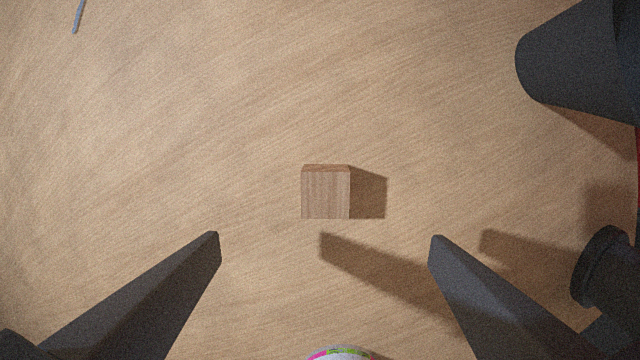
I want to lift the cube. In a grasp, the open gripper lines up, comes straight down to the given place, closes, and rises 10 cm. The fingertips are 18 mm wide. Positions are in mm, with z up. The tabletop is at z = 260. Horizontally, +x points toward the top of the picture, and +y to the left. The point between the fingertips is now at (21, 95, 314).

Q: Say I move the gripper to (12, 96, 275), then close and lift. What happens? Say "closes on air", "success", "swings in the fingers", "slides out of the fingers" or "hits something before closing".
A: closes on air

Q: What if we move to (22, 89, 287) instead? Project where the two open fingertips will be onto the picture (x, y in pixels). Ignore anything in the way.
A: (247, 225) and (424, 227)

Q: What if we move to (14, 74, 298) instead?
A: (271, 247) and (454, 246)

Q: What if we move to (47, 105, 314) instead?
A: (195, 193) and (416, 198)

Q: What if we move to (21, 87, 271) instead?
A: (257, 216) and (419, 218)

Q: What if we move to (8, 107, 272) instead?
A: (228, 235) and (387, 239)

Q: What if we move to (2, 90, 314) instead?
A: (235, 280) and (433, 282)

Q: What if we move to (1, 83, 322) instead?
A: (246, 294) and (452, 293)
